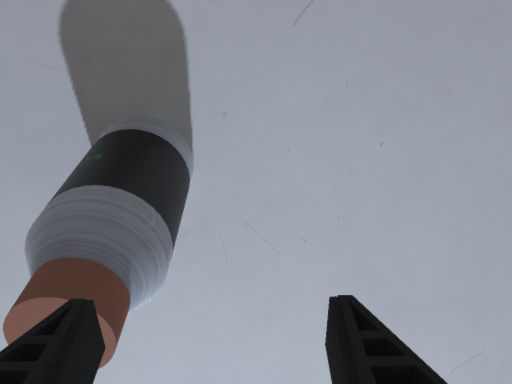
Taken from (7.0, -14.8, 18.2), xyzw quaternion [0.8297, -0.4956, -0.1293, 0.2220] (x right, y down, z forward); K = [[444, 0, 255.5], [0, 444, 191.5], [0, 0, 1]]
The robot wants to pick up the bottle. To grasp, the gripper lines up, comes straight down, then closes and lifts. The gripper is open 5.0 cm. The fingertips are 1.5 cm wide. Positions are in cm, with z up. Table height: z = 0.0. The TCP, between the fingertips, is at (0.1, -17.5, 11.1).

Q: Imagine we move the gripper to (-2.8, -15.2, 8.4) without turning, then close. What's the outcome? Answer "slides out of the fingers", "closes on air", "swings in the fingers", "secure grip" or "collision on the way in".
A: secure grip

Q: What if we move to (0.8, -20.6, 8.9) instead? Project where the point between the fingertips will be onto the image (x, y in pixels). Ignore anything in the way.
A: (335, 284)

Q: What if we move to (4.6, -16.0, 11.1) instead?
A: (252, 120)

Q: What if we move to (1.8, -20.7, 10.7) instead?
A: (374, 309)

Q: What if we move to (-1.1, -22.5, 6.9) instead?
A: (340, 300)

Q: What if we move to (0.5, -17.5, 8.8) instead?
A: (228, 244)
